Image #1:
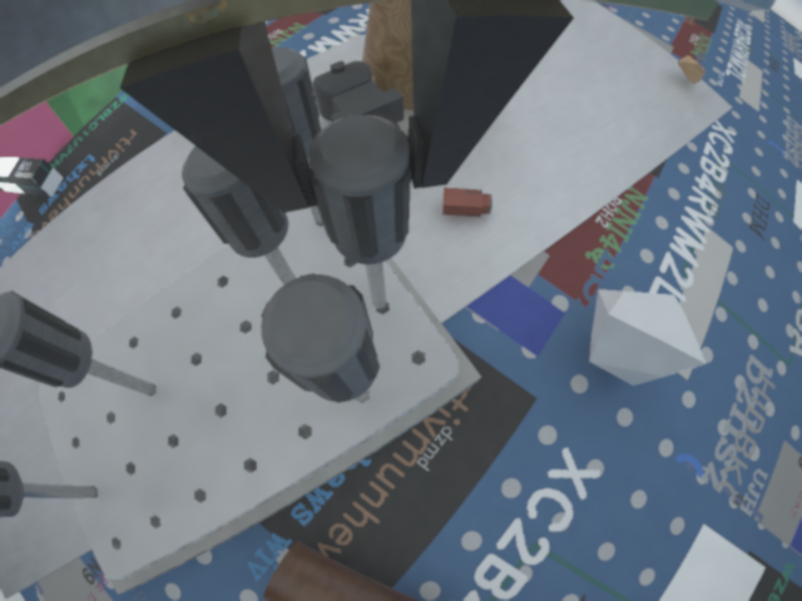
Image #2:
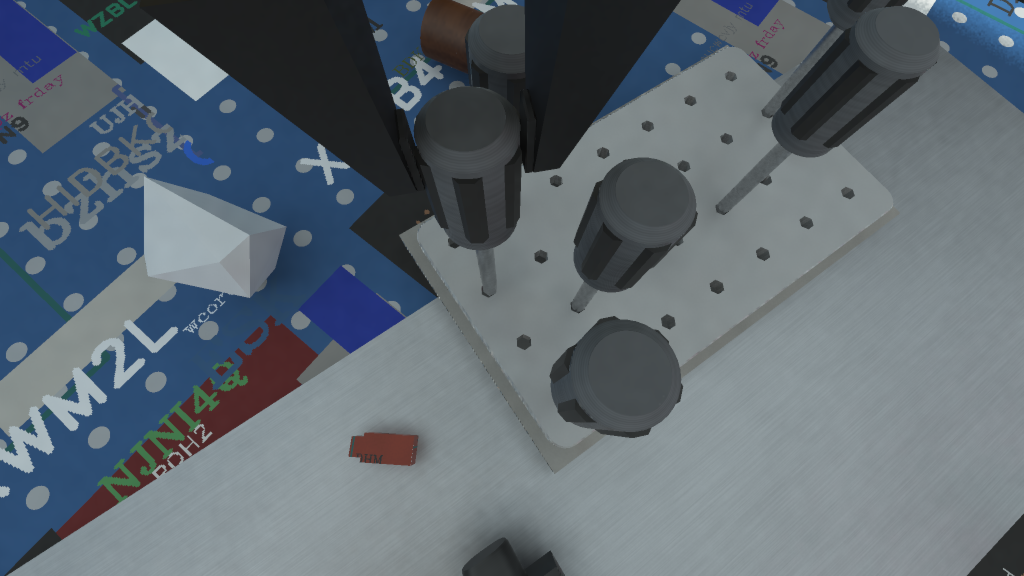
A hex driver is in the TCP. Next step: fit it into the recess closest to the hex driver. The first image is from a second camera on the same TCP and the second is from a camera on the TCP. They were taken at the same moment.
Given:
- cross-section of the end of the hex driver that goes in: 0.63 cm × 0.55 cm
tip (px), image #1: (379, 302)
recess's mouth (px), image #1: (382, 307)
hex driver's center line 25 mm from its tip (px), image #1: (376, 281)
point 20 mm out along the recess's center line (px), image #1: (379, 289)
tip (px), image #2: (490, 289)
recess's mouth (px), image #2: (488, 290)
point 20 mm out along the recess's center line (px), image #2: (486, 275)
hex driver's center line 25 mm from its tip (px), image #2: (487, 267)
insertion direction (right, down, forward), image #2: [-0.02, 0.30, 0.95]
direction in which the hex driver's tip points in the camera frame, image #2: [0.00, 0.33, 0.94]
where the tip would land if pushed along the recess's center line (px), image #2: (490, 291)
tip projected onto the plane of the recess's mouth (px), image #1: (380, 305)

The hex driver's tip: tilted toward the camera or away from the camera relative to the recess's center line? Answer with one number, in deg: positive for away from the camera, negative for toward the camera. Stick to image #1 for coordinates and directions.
2

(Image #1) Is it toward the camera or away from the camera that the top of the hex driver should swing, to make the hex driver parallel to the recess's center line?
away

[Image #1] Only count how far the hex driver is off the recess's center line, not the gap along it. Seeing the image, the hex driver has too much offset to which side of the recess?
The left

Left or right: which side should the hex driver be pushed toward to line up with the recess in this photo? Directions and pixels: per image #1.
right

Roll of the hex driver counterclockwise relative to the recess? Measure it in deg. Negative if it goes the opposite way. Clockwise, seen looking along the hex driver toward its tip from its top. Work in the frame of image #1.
-11
